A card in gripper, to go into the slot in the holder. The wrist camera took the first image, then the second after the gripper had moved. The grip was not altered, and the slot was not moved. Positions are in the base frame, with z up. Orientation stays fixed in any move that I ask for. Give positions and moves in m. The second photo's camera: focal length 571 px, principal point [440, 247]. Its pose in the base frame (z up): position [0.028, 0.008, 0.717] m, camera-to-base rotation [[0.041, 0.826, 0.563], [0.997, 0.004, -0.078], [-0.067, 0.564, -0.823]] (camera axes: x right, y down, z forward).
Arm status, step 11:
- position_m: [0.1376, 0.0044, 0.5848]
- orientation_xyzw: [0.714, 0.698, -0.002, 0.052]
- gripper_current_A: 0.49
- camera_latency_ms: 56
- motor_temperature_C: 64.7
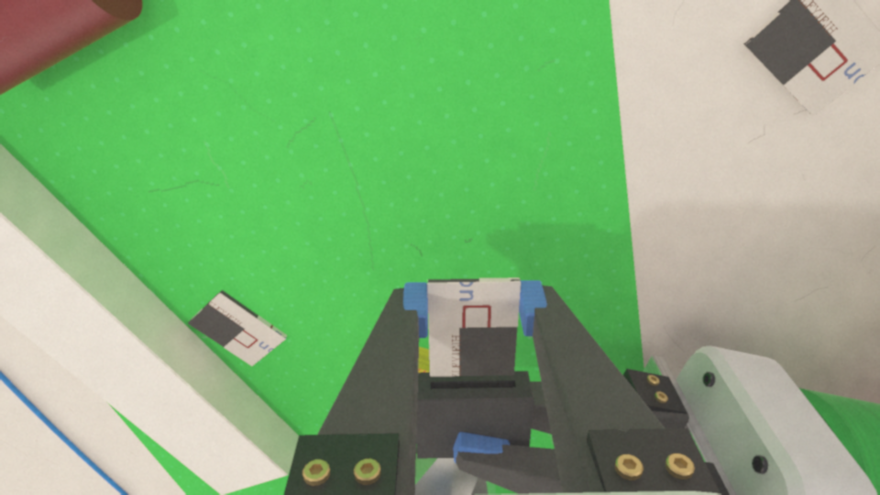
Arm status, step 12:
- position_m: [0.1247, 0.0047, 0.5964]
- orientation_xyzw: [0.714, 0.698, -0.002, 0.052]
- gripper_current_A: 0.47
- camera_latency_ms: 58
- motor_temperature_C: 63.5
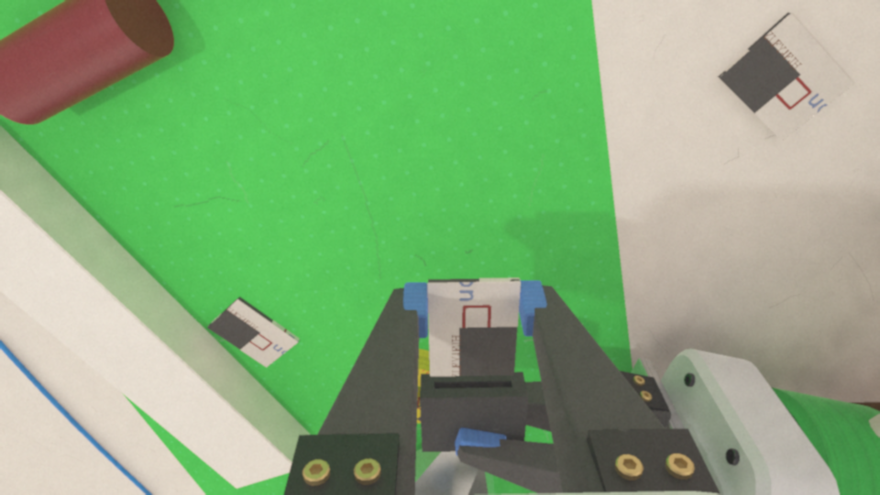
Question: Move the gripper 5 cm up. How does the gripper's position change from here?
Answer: [0.0000, 0.0000, 0.0500]

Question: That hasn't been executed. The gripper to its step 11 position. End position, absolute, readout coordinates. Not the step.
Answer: [0.1376, 0.0044, 0.5848]
